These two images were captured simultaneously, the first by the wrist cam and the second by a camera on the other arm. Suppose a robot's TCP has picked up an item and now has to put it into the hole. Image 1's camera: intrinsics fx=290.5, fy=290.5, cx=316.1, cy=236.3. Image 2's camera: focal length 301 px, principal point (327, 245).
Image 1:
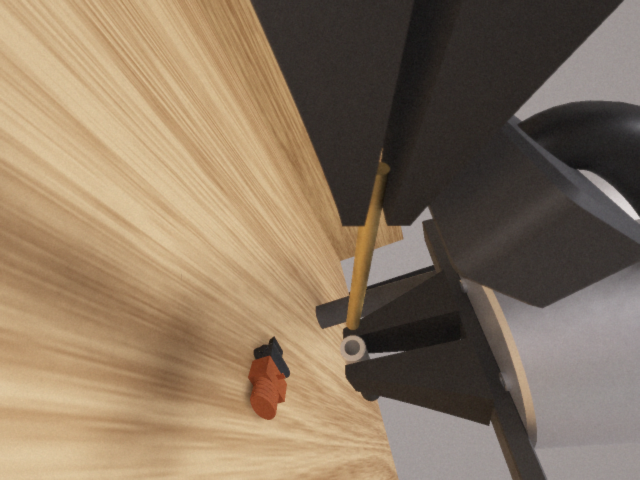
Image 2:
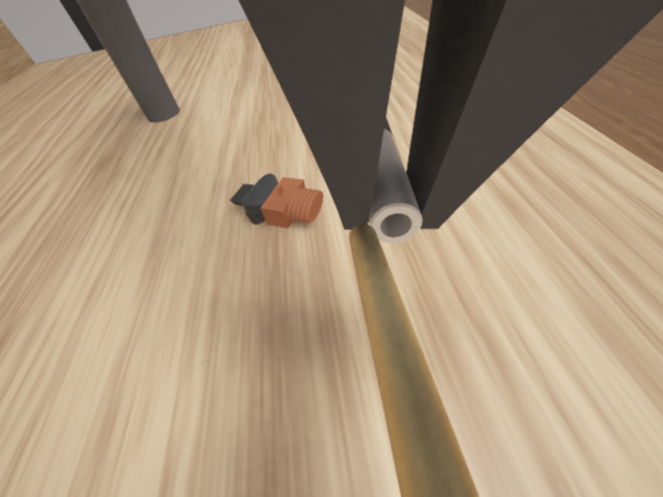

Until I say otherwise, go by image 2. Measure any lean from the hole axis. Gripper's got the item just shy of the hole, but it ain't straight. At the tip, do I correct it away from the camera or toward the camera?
Toward
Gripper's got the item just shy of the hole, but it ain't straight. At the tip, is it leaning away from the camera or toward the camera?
Away
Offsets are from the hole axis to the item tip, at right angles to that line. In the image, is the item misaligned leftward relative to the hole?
Yes
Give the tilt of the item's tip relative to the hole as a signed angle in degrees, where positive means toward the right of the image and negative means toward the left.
-6°
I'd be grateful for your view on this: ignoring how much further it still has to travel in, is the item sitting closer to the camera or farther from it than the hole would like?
closer
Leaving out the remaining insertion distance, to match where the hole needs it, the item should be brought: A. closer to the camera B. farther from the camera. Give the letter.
B
